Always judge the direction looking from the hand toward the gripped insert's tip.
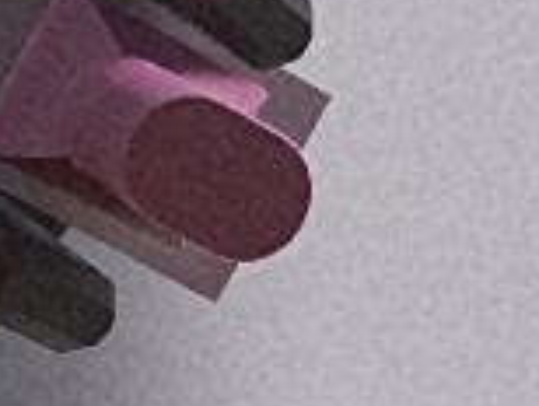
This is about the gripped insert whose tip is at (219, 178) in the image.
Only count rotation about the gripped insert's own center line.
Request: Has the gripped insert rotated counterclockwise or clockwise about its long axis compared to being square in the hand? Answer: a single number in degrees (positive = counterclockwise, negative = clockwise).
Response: -6
